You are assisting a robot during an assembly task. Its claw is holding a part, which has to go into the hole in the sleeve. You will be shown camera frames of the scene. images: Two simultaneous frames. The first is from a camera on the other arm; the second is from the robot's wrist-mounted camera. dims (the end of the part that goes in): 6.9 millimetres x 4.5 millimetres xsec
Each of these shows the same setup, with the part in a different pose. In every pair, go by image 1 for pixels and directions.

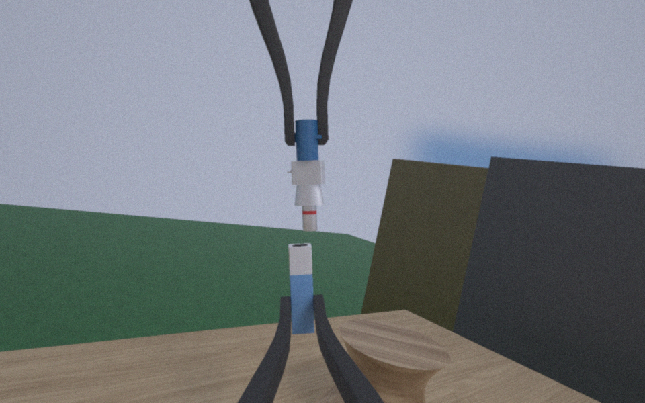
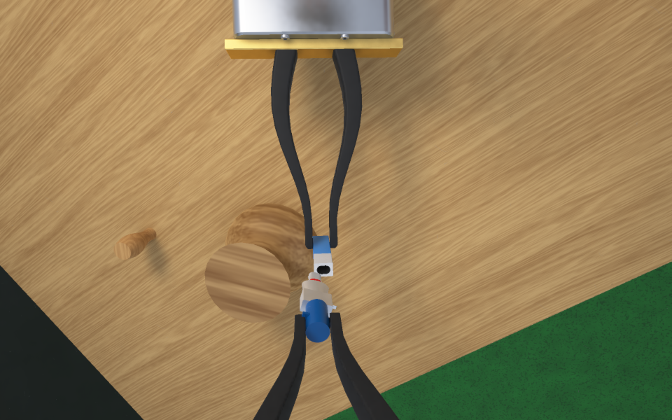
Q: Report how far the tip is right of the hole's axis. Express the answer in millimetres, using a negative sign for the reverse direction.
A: 5.1
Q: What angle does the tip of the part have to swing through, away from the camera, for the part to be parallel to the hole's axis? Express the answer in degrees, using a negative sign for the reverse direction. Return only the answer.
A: 0
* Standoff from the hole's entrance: 6.7 mm

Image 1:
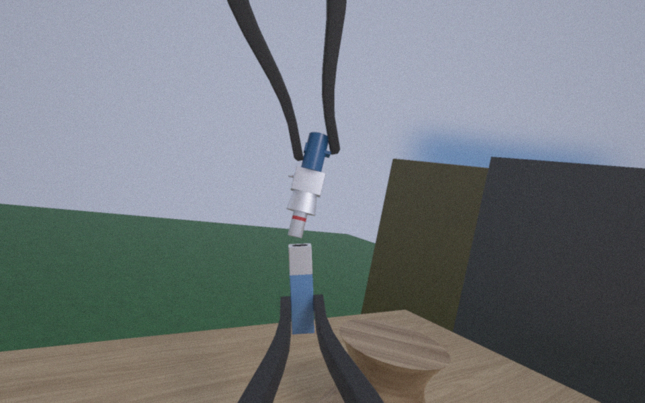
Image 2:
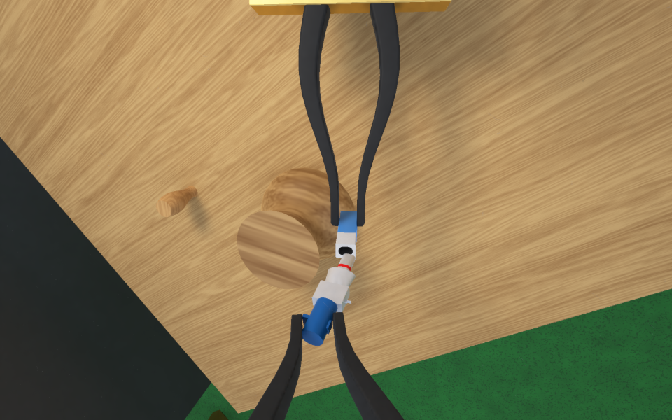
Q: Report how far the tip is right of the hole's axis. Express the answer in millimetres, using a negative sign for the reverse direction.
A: -2.2
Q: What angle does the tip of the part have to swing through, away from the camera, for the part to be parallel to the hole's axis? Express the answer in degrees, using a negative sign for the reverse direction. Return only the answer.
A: 13
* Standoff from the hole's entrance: 4.1 mm

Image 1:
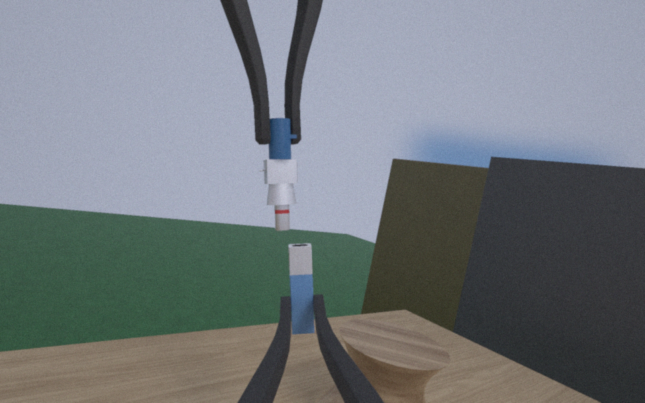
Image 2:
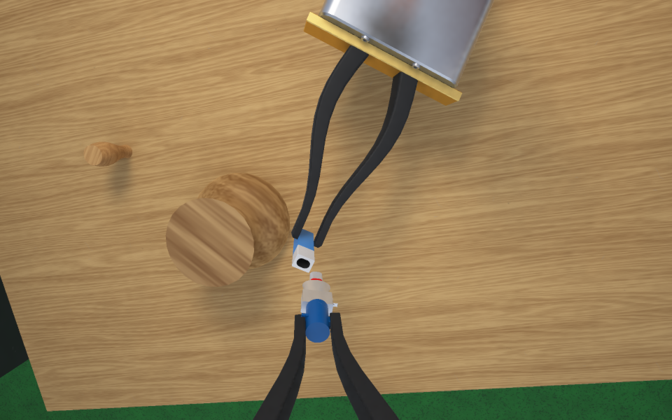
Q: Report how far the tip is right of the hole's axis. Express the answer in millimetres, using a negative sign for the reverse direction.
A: -7.7
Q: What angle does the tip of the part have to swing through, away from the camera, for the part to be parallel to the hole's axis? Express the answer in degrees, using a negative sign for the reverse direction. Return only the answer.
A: 1
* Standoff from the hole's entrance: 7.6 mm
